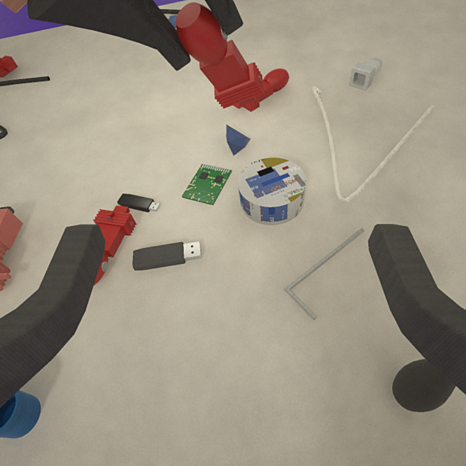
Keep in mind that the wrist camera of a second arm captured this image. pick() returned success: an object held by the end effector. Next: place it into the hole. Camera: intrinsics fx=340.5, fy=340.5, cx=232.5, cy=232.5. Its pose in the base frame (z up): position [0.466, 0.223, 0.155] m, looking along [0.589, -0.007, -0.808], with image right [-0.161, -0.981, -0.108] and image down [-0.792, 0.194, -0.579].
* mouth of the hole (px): (265, 171)
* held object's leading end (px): (248, 100)
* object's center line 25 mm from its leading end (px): (230, 74)
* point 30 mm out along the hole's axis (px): (264, 139)
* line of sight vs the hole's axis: 46 deg
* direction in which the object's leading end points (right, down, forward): [0.44, 0.23, 0.87]
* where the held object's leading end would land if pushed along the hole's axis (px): (253, 170)

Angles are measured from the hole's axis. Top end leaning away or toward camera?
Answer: toward

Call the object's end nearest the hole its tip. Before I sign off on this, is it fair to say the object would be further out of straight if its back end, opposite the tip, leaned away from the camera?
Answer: No

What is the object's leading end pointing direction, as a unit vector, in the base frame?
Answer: [0.25, -0.40, -0.88]

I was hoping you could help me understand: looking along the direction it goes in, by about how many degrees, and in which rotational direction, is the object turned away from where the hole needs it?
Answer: 25° clockwise

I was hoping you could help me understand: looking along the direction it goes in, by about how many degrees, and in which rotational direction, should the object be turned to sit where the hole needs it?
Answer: 25° counterclockwise

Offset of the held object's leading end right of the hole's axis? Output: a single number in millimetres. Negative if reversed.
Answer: -9

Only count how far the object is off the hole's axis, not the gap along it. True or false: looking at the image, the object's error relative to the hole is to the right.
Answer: False

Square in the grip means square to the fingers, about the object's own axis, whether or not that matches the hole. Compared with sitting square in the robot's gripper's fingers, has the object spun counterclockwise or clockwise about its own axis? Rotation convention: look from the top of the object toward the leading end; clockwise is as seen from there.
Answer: clockwise

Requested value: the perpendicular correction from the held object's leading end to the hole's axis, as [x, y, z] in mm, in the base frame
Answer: [-2.9, -8.4, 0.0]

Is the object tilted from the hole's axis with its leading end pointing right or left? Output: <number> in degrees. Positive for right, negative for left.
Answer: 20

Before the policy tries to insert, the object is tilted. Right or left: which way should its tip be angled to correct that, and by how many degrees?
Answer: Left, 20 degrees

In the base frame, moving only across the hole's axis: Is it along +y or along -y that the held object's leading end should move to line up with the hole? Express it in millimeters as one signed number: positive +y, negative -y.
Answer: -8

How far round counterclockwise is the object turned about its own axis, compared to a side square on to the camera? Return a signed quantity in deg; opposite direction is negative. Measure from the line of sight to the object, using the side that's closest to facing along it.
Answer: -25
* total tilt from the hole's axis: 28 deg
